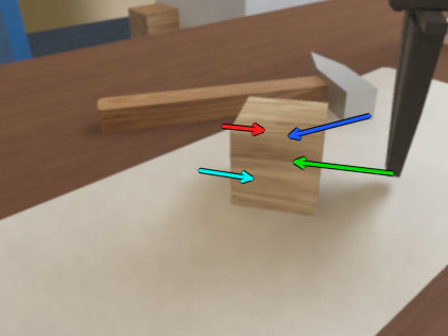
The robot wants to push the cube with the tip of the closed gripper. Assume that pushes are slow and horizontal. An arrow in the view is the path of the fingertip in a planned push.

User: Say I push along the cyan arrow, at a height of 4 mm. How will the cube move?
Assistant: It slides along with almost no turn.
